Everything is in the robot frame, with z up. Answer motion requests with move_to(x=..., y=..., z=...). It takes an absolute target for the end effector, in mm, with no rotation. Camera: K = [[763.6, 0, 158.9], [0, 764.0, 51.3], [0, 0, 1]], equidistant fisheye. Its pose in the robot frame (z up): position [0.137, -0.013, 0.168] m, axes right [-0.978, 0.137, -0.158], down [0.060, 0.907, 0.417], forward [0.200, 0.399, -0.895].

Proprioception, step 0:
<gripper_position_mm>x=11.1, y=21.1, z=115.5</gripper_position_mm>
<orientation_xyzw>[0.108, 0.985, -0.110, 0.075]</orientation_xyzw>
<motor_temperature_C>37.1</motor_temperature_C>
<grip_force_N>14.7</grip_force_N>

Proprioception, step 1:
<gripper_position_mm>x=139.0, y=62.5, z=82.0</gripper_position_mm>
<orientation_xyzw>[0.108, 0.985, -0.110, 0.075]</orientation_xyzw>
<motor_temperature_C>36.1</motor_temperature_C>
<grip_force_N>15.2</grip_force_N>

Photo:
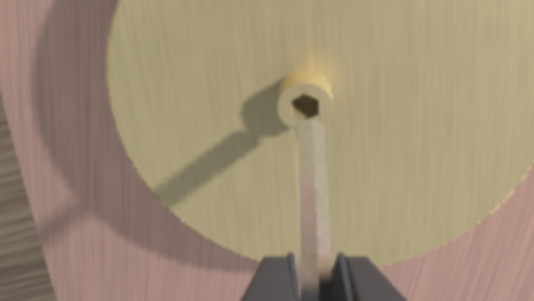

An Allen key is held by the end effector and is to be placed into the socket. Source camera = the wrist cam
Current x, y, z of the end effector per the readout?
x=139.0, y=62.5, z=82.0

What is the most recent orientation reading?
[0.108, 0.985, -0.110, 0.075]

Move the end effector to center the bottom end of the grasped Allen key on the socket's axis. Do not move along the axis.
move_to(x=139.6, y=60.3, z=82.0)

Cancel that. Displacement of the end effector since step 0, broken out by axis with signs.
x=127.9, y=41.4, z=-33.5

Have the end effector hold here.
move_to(x=139.0, y=62.5, z=82.0)
